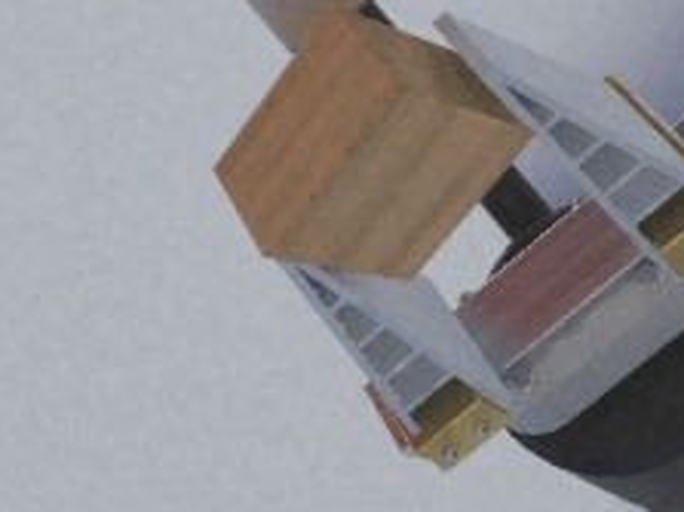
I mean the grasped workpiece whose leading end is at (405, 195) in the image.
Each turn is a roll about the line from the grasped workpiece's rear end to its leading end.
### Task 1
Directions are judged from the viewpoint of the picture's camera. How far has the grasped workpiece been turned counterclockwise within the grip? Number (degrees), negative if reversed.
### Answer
16
